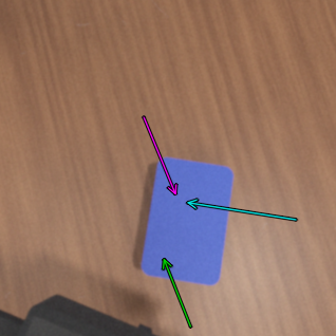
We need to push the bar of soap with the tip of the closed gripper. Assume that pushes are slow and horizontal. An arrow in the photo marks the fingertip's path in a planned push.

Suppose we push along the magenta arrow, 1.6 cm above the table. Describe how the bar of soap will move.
It slides along with almost no turn.
